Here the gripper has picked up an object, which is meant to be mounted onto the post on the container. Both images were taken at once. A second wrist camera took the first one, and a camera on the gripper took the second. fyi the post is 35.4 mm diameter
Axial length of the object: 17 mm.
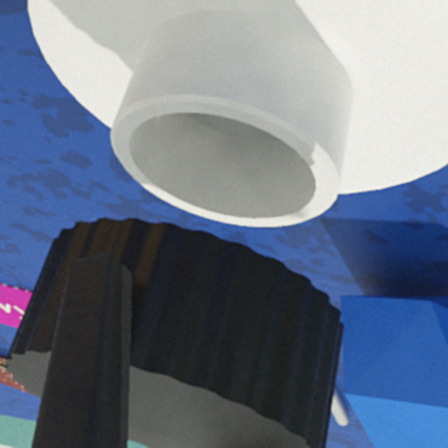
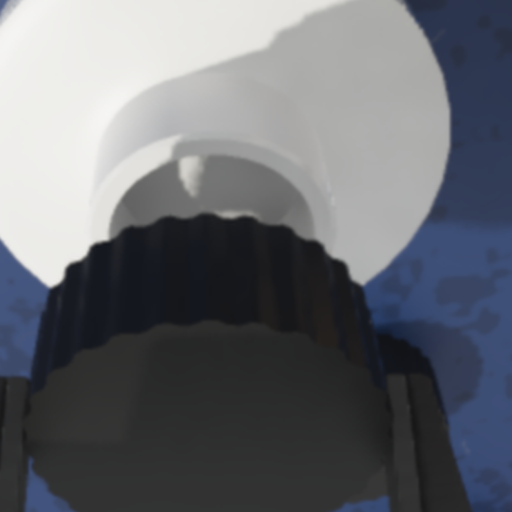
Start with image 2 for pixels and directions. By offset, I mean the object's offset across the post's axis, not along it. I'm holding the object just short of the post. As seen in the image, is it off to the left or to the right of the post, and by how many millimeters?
To the left, 1.1 mm
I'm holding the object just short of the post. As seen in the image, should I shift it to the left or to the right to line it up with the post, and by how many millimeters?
To the right, 1.1 mm
